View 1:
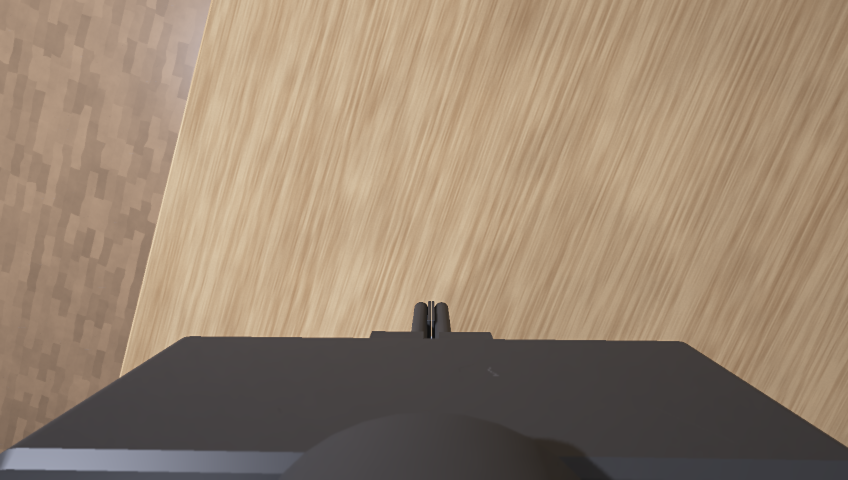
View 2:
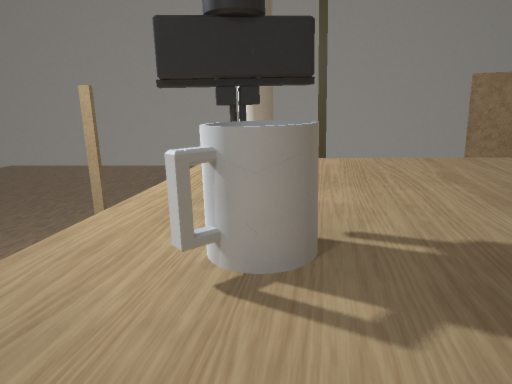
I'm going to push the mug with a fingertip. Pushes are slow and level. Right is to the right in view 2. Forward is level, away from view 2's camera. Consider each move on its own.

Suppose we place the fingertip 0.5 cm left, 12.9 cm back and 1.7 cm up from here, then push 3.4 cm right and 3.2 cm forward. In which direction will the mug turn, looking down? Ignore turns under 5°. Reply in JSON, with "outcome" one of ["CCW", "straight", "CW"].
{"outcome": "CCW"}

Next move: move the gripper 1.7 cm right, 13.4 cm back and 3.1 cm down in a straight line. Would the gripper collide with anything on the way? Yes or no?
Yes
